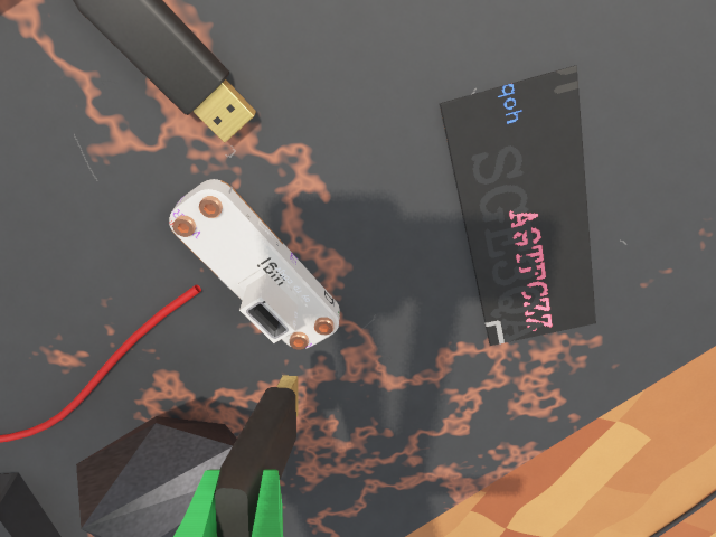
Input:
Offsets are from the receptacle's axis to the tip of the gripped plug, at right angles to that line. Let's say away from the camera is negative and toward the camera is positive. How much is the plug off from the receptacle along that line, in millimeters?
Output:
-9.1 mm

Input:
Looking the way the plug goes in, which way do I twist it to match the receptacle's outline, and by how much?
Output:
Counterclockwise, 36°

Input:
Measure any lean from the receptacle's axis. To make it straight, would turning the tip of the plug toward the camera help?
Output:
Yes

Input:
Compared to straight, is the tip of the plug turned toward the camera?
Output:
No

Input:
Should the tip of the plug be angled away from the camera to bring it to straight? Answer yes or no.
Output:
no

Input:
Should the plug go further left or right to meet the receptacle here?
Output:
left

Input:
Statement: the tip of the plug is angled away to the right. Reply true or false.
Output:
true

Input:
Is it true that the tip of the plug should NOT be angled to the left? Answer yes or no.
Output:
no
